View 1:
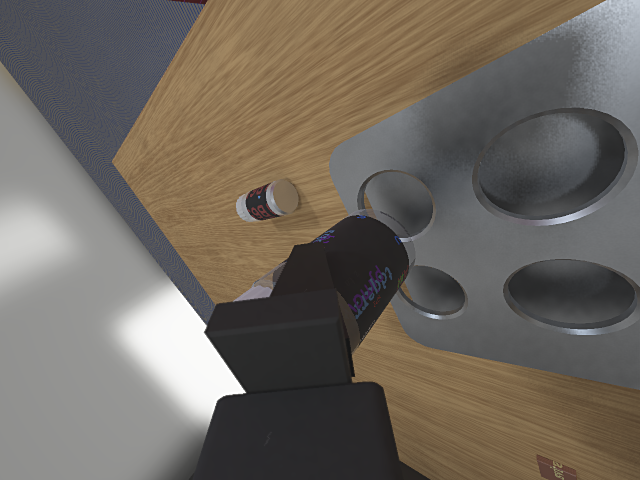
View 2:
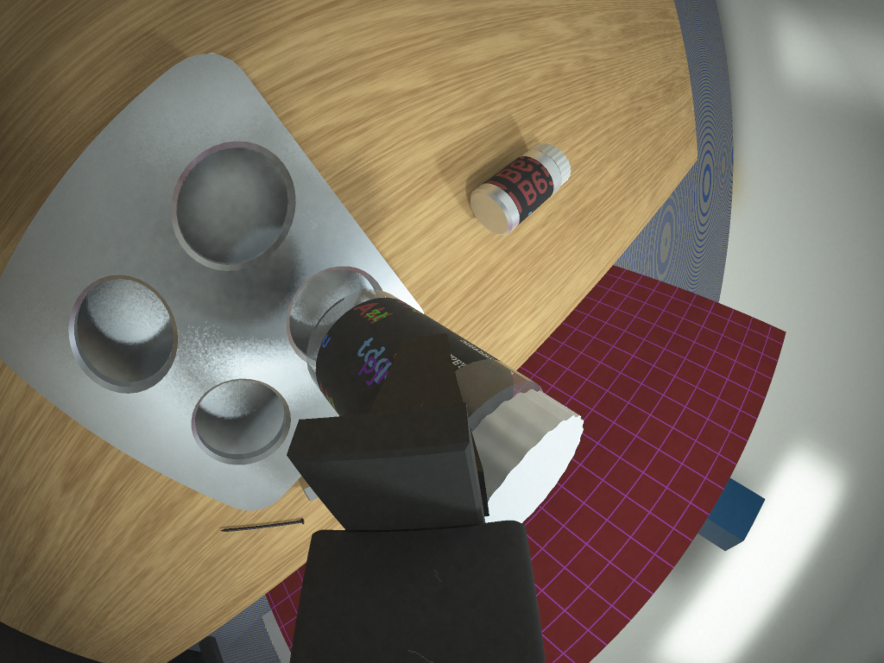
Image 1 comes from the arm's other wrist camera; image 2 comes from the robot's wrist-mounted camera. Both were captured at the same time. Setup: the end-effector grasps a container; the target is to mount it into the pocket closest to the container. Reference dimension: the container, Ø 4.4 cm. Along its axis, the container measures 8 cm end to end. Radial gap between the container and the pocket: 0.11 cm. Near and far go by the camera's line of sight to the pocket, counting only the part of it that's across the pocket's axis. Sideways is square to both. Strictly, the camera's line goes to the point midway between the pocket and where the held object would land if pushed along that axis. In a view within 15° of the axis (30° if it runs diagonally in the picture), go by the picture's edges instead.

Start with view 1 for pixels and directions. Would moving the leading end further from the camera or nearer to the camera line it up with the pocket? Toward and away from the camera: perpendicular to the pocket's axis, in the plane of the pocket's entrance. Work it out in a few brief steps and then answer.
View 1: leading end at x=375, y=245, pocket at x=392, y=208
View 2: leading end at x=359, y=344, pocket at x=338, y=319
Let g be the gap along the axis, d the offset away from view 1's camera, and s the offset to the right in view 1
s ≈ 5.4 mm
In view 1 it looks 20.7 mm out along the axis: 0.56 g + 0.83 d - 0.03 s = 20.7
In view 2 it looks 11.9 mm out along the axis: 0.49 g - 0.5 d - 0.72 s = 11.9
Solving: g = 34.3 mm, d = 2.0 mm
So: Nearer

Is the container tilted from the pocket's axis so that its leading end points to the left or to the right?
Right

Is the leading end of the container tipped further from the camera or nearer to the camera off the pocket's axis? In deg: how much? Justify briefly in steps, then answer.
If it were straight, the container would be seen about 43° from end-on
It's seen about 41° from end-on
Its back end leans 43 - 41 = 2° nearer to the camera, so its leading end points further from the camera
So: Further, 2°
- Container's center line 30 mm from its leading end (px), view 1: x=345, y=276
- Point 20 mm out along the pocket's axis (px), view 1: x=380, y=224
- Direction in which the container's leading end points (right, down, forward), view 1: [0.62, -0.45, 0.64]
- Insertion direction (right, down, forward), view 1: [0.56, -0.53, 0.63]
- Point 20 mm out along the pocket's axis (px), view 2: x=356, y=336
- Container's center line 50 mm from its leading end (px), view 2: x=448, y=422
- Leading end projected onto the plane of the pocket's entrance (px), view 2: x=329, y=314
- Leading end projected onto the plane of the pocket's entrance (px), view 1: x=398, y=216

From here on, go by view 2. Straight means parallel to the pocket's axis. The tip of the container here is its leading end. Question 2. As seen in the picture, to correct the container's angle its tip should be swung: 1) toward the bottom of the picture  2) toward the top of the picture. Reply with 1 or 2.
1

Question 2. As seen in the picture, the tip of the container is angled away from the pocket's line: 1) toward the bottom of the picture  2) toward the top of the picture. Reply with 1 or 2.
2

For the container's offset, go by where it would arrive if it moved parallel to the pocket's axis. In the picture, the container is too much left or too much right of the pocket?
Too much left

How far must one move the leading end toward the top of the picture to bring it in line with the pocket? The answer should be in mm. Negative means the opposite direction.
-4.0

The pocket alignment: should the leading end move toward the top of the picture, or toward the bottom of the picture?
Down
